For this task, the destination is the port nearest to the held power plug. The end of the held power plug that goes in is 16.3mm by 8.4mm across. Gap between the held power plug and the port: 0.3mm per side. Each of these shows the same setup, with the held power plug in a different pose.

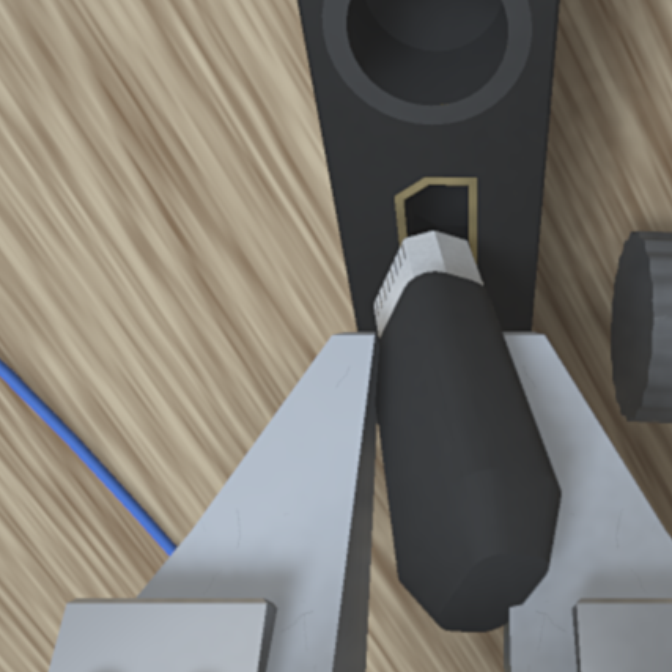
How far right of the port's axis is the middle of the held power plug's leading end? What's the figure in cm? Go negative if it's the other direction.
-0.3

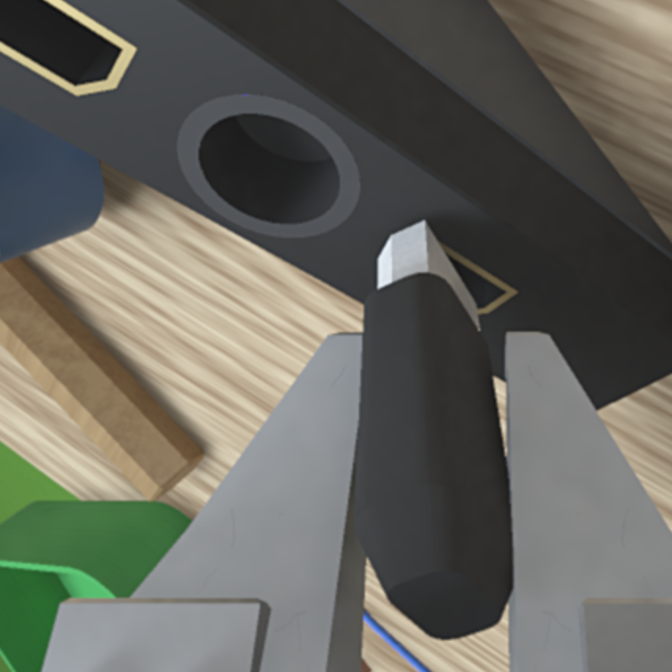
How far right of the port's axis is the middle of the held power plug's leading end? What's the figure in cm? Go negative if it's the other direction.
-0.3
